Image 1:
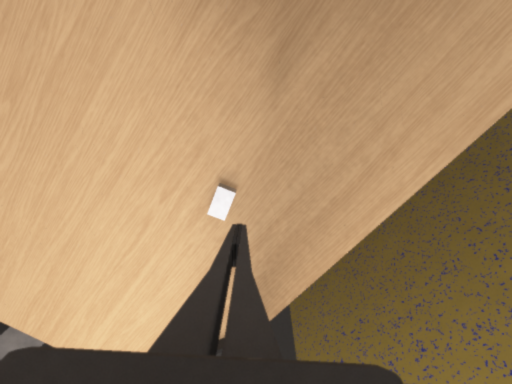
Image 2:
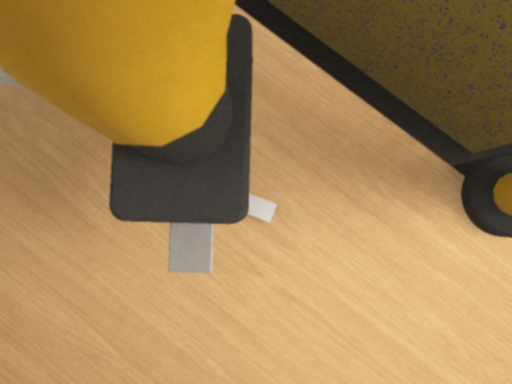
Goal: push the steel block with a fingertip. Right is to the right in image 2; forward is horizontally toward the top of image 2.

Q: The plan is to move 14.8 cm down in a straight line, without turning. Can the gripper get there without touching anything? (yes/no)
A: no
